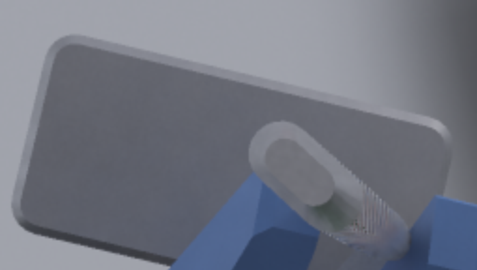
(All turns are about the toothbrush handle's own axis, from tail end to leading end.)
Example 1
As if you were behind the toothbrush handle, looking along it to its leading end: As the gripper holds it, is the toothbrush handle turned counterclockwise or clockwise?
Counterclockwise
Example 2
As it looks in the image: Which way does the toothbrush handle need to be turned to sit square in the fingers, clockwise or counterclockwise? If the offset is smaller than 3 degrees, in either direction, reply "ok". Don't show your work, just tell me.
Counterclockwise
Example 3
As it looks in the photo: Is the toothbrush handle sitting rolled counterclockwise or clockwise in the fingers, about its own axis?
Clockwise
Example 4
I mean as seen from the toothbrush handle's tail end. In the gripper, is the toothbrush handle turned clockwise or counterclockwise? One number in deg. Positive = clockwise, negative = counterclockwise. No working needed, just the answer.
-30
